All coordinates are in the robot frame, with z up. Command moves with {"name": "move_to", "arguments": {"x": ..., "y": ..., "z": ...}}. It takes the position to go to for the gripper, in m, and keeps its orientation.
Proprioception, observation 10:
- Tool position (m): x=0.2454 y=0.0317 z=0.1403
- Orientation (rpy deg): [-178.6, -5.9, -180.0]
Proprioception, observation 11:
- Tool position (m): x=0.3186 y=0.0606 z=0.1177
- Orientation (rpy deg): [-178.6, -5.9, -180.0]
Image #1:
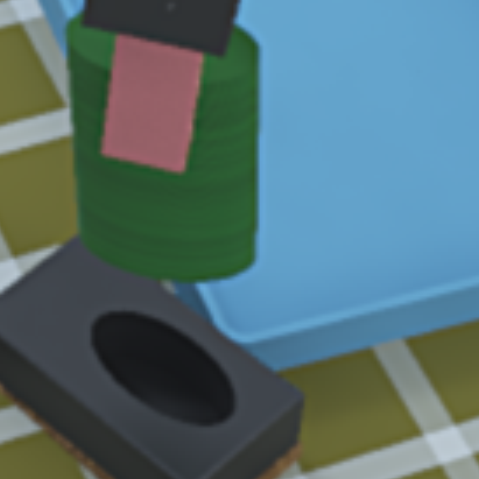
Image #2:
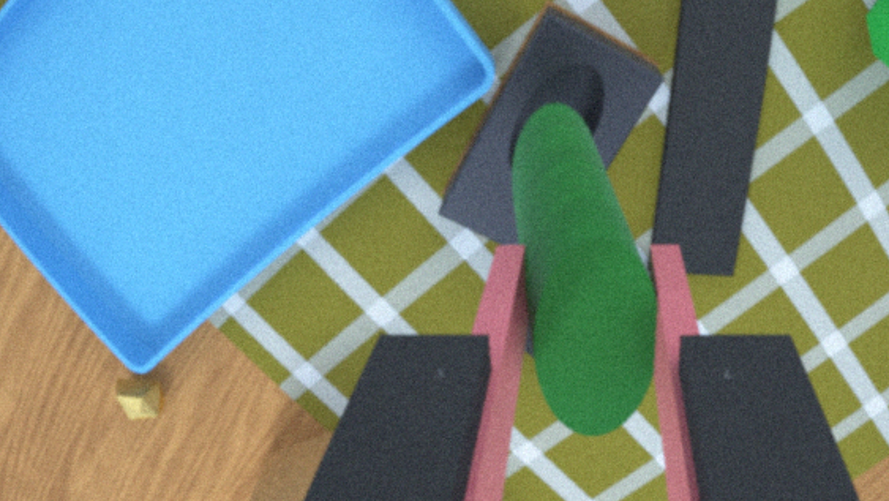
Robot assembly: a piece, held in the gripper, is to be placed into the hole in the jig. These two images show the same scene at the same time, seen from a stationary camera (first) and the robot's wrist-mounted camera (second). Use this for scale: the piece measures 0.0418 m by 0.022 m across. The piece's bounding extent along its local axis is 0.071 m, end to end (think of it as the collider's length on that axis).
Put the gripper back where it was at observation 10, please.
{"name": "move_to", "arguments": {"x": 0.2454, "y": 0.0317, "z": 0.1403}}
